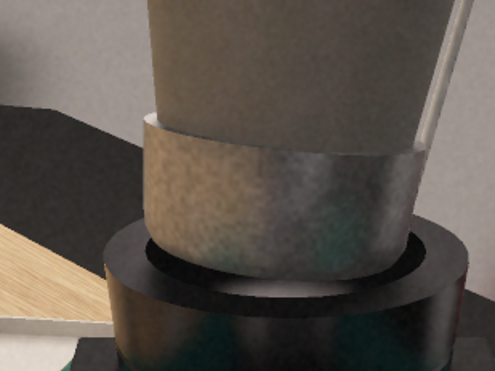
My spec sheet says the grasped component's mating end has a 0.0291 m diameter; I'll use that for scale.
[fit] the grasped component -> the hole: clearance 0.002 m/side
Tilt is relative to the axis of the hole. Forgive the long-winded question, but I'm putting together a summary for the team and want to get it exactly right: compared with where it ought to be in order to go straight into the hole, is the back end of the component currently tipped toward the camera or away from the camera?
Away
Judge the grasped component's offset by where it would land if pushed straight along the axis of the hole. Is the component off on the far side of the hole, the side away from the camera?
No
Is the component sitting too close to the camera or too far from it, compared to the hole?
Too close
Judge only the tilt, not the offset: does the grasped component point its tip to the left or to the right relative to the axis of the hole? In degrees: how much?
5° left
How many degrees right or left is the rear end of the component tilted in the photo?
5° right.
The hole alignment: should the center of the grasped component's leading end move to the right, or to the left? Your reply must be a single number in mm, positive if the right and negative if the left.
1
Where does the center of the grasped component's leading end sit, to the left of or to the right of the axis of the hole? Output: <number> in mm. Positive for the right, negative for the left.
-1
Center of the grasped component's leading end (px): (274, 238)
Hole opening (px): (284, 242)
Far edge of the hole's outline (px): (284, 204)
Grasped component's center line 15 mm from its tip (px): (289, 93)
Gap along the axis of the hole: 2 mm
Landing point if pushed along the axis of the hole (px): (274, 254)
